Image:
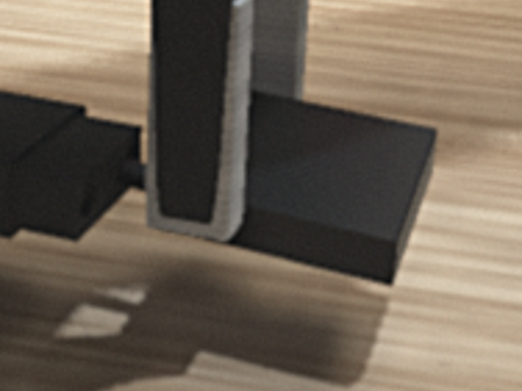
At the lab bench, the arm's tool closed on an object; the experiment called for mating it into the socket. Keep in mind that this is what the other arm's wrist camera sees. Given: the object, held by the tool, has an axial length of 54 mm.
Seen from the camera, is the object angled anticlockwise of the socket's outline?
Yes
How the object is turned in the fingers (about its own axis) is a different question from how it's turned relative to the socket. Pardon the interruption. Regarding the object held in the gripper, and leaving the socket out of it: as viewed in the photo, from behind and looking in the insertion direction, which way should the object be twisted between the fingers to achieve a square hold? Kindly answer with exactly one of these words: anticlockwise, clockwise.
clockwise
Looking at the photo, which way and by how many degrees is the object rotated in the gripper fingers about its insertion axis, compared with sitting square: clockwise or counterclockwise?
counterclockwise, 17°
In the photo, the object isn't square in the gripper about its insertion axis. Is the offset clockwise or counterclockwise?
Counterclockwise
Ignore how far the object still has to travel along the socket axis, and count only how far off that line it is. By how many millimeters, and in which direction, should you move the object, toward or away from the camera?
11.7 mm toward the camera
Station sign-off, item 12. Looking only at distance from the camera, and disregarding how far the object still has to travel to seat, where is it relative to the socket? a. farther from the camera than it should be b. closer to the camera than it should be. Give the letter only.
a
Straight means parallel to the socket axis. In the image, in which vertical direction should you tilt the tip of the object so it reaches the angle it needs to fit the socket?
Down
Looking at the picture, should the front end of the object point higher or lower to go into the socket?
lower
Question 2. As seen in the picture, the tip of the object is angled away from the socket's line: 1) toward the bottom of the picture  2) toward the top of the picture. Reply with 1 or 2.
2
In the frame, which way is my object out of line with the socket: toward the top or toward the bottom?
top
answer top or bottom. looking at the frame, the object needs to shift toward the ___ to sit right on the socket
bottom
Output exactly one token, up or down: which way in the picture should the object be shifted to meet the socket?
down
